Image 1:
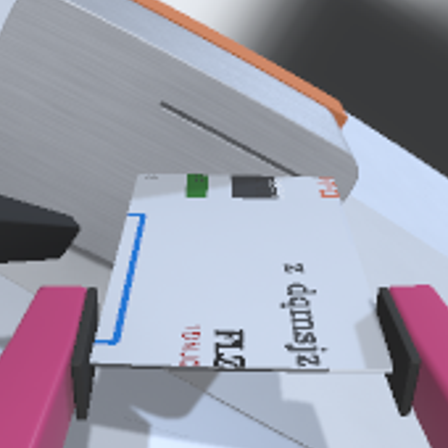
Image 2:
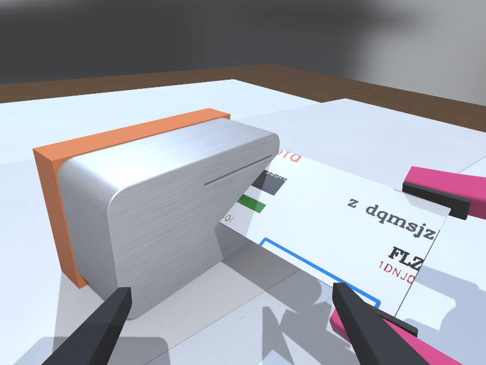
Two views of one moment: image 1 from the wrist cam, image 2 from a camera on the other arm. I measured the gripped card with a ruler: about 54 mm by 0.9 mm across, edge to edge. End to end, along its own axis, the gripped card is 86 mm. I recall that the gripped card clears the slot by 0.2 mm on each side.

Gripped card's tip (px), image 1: (236, 176)
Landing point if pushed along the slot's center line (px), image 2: (241, 179)
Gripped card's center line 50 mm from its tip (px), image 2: (338, 222)
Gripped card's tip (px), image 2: (252, 183)
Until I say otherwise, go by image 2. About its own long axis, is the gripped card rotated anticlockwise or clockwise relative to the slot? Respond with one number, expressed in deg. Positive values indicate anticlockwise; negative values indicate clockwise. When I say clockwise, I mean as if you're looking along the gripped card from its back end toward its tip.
29
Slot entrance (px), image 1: (245, 149)
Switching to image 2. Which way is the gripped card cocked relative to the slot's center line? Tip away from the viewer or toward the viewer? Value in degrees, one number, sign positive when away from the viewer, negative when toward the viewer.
1
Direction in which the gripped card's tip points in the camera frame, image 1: [0.05, -0.47, 0.88]
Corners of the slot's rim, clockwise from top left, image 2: (205, 183), (271, 154), (271, 157), (205, 186)
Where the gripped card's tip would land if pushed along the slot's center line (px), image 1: (234, 166)
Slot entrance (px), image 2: (242, 169)
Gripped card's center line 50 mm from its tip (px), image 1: (239, 267)
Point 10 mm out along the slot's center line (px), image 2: (256, 175)
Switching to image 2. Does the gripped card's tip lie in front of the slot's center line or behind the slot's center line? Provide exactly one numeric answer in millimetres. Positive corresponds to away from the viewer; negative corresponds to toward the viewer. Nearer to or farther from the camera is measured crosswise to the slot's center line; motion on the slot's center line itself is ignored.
3.0
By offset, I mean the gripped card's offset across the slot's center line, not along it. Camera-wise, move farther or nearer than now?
Nearer
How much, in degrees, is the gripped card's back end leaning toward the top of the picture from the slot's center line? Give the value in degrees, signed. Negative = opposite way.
-1
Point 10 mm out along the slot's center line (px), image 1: (247, 162)
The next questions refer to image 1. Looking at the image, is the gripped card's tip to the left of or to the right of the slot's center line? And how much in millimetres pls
Left, 3.7 mm
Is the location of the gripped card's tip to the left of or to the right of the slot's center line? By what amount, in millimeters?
Left, 3.7 mm
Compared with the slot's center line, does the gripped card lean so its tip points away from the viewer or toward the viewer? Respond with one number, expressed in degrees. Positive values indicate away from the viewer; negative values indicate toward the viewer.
1
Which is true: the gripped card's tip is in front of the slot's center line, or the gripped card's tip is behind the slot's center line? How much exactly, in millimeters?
Behind, 4.7 mm
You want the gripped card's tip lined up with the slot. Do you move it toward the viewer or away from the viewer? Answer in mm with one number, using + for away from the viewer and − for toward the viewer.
-4.7
